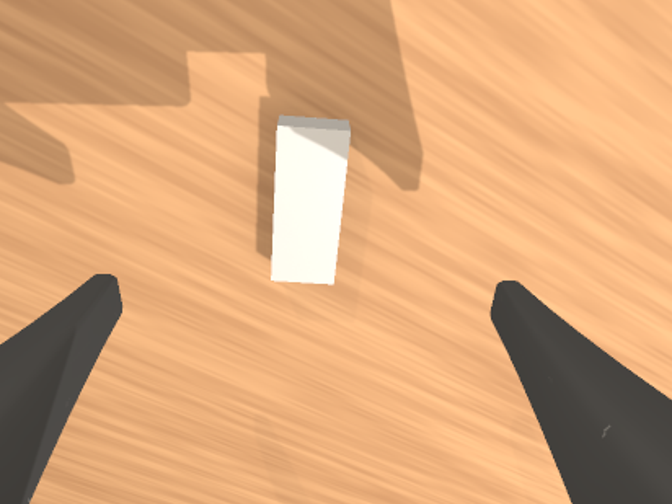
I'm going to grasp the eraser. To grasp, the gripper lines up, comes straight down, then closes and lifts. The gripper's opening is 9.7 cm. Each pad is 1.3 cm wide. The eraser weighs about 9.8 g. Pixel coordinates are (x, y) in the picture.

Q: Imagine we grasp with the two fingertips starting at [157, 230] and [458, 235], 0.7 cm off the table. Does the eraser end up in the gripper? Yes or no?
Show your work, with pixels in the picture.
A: Way in: clear.
The fingers overlap it by 0.4 cm from their tips.
Width at the pads: 2.0 cm
Once gripped, the pads press on it head-on.
Weight: about 9.8 g
Center of mass: [308, 204], 1.0 cm horizontally from the middle of where it's gripped
The pads can hold that.
Answer: Yes
